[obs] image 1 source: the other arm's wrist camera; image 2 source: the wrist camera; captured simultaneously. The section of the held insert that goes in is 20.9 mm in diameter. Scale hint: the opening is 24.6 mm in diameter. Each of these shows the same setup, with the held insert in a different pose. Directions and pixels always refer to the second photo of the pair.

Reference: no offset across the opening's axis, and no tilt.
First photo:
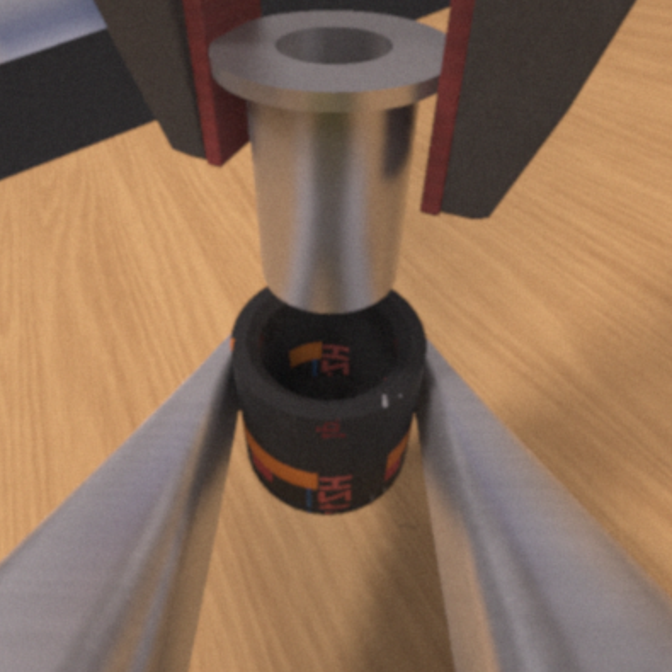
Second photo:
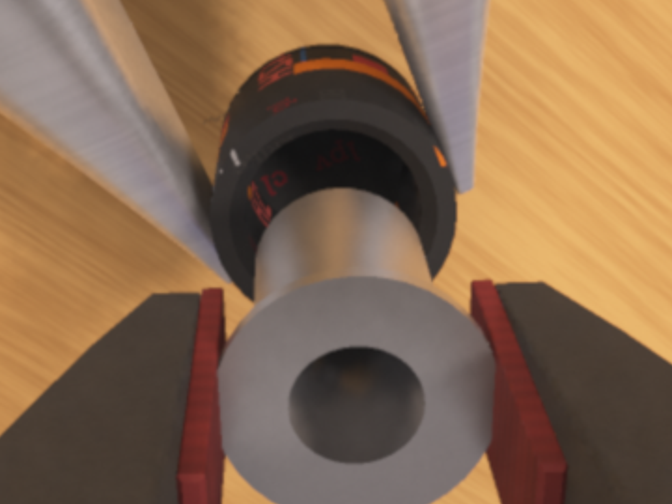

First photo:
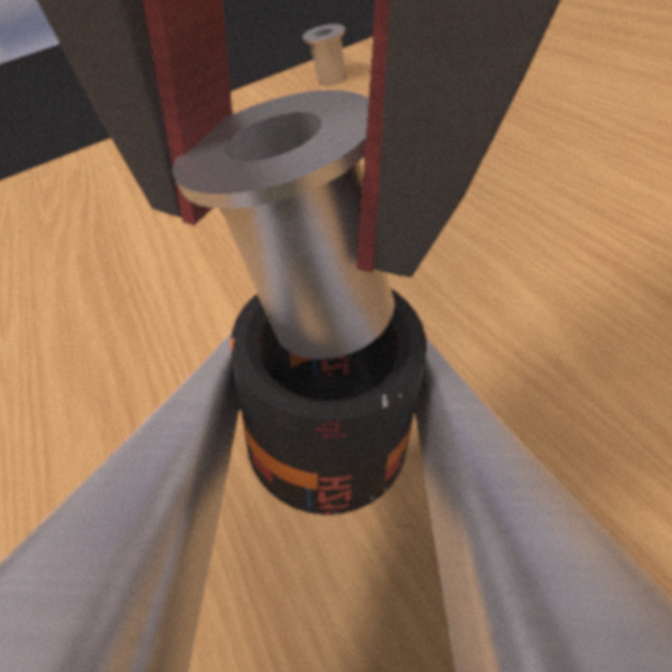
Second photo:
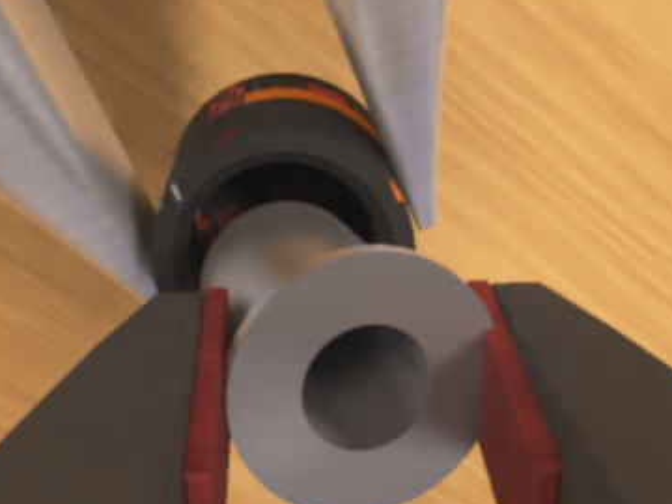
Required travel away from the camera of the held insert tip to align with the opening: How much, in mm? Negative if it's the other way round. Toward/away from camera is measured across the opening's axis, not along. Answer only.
-1

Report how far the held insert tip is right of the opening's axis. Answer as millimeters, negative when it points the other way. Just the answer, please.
0
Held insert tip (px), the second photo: (282,282)
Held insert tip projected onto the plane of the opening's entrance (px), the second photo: (282,269)
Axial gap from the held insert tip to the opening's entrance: 4 mm

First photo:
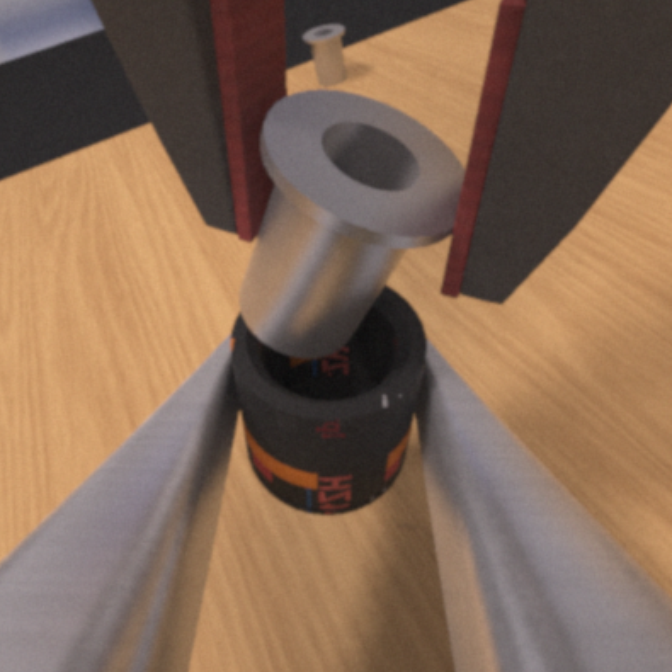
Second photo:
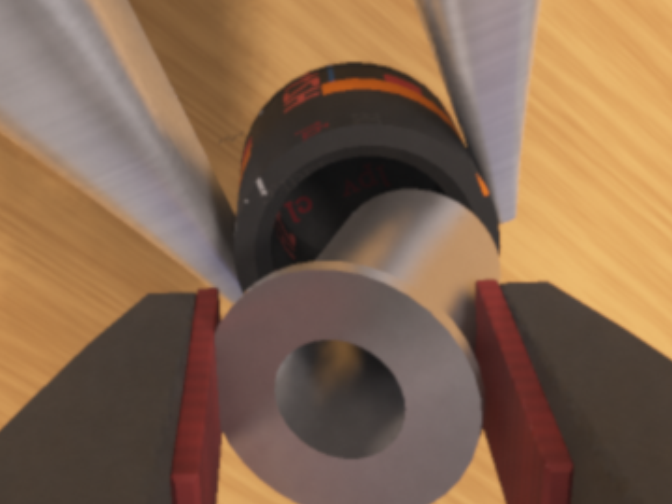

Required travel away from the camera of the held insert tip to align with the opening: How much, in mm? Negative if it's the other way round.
-2

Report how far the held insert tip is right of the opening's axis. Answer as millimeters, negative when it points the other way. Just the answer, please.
6
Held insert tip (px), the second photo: (416,269)
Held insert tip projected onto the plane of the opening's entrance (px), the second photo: (412,254)
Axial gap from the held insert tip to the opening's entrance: 5 mm

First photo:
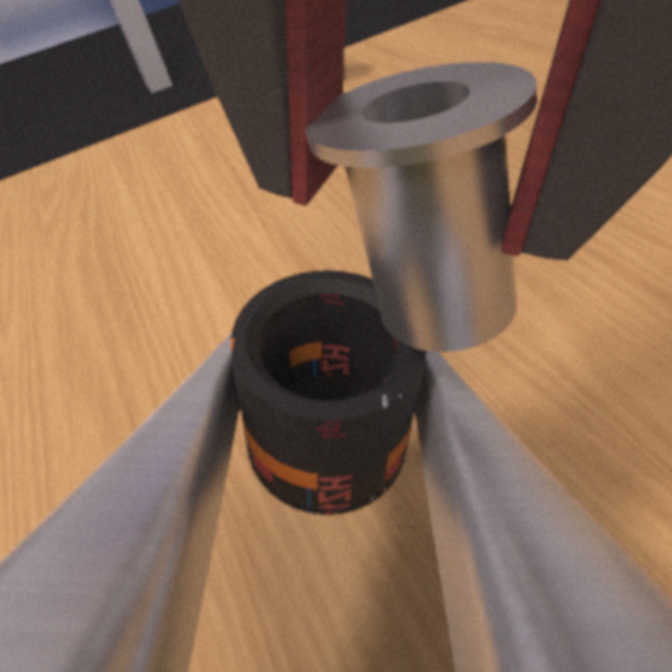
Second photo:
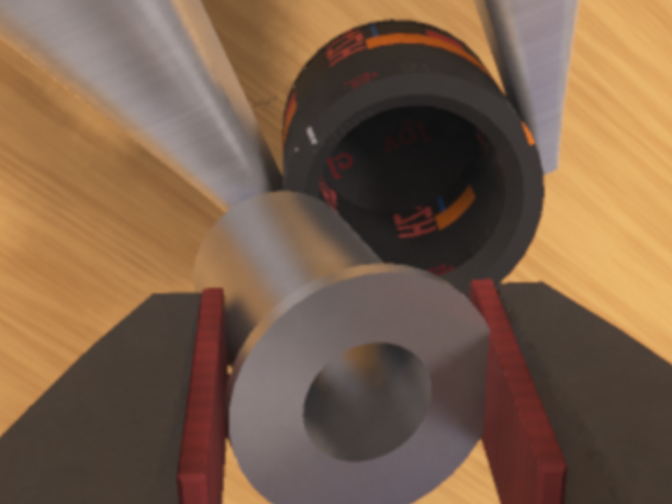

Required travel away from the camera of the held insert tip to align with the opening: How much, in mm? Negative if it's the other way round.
-3

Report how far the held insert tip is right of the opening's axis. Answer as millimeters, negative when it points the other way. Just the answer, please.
-19
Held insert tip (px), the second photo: (275,271)
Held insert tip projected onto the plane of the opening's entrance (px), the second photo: (275,239)
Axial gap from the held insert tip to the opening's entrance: 10 mm

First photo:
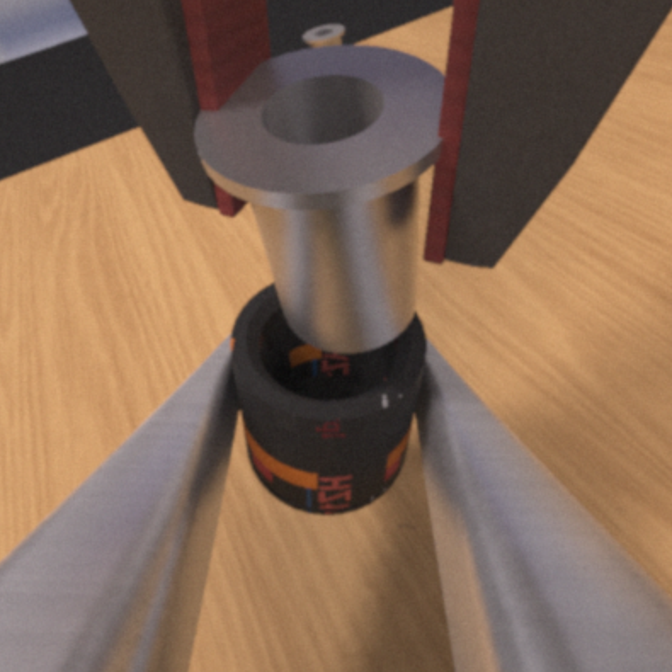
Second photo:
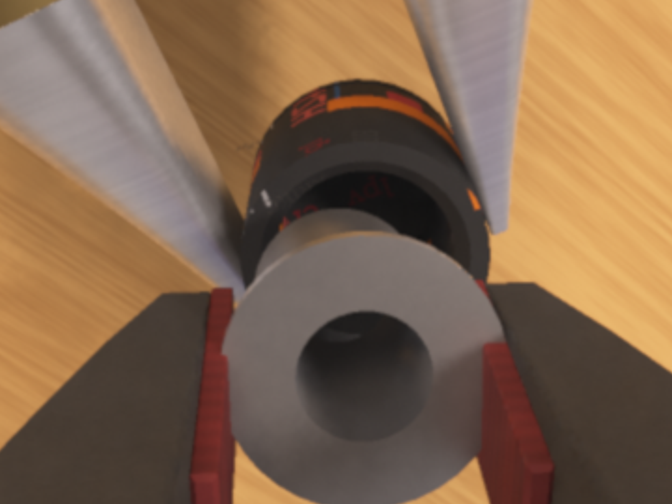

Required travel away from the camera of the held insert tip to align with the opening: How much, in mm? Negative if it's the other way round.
2

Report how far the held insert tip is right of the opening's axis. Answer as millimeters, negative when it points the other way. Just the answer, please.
-4
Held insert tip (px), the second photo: (337,290)
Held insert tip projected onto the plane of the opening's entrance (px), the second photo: (336,251)
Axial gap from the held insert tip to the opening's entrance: 12 mm
